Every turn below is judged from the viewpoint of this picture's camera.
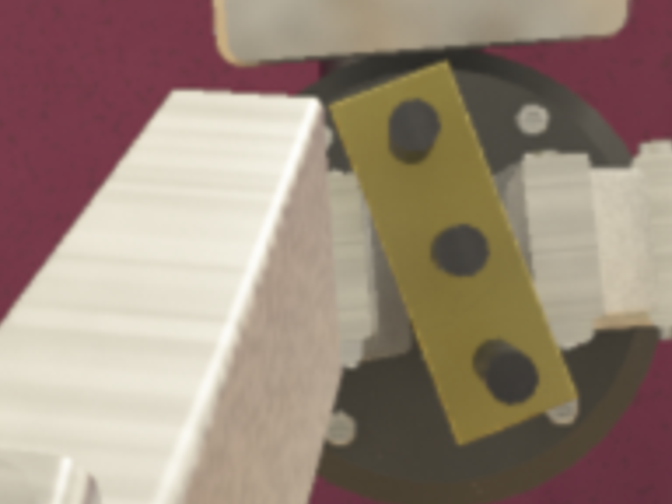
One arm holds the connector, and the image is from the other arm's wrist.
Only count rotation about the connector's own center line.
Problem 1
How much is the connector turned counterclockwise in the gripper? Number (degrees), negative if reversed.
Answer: 16

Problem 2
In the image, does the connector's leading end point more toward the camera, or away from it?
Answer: toward
